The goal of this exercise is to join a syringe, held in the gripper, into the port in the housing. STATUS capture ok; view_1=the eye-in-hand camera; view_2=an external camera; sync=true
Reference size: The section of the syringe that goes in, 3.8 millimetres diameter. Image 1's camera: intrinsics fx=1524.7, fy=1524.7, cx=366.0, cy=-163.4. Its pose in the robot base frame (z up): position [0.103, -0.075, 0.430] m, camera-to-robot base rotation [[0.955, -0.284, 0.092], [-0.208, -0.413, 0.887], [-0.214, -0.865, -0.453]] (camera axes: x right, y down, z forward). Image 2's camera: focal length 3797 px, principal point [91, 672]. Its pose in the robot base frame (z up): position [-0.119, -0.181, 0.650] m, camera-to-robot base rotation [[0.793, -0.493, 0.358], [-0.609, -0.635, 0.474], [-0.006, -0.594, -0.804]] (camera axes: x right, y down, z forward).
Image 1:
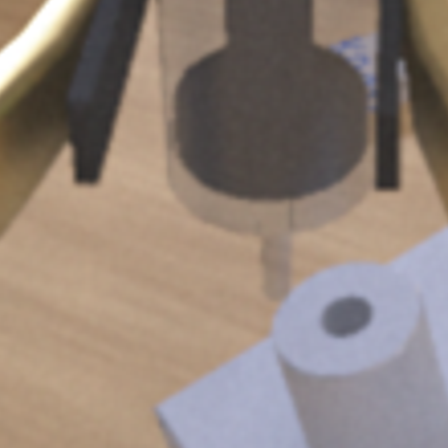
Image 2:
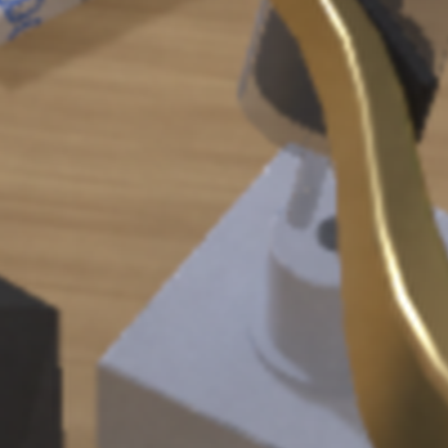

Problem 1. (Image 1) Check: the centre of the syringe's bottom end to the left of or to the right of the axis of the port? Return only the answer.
Left

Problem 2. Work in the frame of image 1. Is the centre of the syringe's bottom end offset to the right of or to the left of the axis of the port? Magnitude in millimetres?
7 mm left

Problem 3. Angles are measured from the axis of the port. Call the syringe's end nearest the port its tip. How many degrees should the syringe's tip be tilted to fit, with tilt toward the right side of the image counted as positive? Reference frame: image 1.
13°

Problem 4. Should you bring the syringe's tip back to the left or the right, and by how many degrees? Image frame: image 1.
The right, 13°
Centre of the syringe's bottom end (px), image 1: [276, 291]
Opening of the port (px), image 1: [346, 316]
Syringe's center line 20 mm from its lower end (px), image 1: [272, 150]
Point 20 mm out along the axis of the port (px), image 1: [306, 184]
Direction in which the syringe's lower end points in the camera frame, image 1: [0.00, 0.89, 0.45]
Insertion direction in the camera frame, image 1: [0.21, 0.87, 0.45]
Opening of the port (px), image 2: [341, 234]
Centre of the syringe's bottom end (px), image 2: [297, 221]
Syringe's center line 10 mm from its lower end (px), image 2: [316, 158]
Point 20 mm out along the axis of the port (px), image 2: [348, 119]
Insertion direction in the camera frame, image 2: [0.01, 0.59, 0.80]
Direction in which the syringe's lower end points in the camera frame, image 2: [-0.18, 0.67, 0.72]
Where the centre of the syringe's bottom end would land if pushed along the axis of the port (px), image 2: [296, 255]
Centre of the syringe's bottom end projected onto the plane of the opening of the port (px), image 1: [289, 330]
